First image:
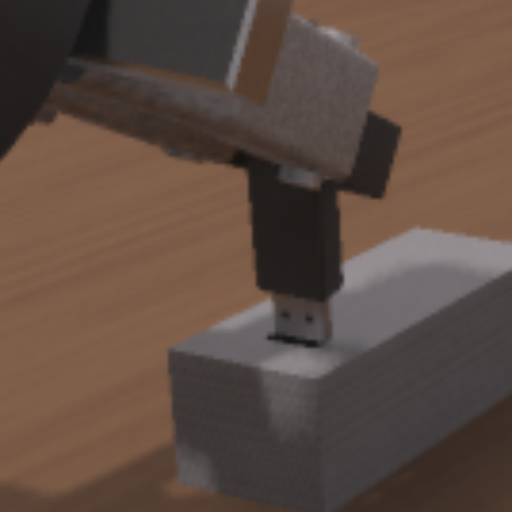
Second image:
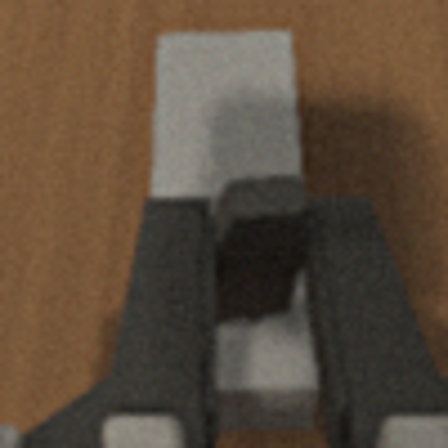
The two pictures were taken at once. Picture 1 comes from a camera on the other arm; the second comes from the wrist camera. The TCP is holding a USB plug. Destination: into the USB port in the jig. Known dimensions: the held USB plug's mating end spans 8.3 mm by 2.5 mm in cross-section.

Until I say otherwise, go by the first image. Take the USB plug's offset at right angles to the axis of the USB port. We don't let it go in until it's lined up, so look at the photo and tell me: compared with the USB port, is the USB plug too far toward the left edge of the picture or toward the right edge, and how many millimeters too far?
Toward the right edge, 1.2 mm

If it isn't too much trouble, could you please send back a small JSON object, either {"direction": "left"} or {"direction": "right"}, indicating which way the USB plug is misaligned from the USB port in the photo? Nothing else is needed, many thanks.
{"direction": "right"}

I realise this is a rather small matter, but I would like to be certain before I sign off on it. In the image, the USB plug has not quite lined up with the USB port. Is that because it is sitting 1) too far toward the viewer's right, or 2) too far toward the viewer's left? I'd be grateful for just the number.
1

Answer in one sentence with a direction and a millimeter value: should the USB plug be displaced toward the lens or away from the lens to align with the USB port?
It should be displaced 1.2 mm away from the lens.

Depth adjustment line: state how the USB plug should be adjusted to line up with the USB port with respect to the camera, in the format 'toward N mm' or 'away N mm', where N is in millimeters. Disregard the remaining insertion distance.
away 1.2 mm

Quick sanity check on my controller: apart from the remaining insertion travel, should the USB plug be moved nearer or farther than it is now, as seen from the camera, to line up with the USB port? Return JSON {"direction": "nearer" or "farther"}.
{"direction": "farther"}

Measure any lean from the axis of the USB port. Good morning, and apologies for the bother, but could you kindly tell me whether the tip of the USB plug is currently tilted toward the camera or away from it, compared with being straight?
Away

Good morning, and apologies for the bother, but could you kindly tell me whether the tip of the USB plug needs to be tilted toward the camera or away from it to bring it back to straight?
Toward

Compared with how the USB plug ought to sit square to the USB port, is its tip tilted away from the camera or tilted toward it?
Away from the camera
